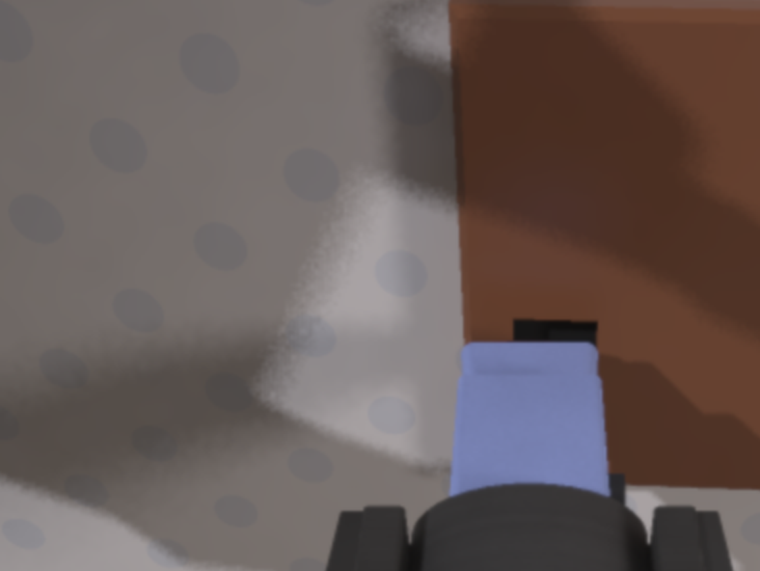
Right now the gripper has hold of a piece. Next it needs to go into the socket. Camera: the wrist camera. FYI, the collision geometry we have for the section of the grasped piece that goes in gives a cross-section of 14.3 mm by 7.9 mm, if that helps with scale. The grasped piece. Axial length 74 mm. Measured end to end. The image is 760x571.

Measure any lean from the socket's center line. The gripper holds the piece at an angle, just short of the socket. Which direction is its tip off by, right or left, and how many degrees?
Left, 3 degrees
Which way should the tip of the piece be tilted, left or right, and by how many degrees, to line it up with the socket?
Right, 3 degrees
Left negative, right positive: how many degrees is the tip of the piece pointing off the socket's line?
-3°
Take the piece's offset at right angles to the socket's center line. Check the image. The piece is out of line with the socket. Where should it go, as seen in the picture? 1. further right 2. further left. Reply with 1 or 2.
1
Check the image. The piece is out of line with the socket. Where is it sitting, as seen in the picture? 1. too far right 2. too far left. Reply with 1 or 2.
2
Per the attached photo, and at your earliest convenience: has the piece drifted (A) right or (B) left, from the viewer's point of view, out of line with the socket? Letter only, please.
B
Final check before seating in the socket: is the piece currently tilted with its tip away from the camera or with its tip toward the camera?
It is tilted with its tip 4° toward the camera.
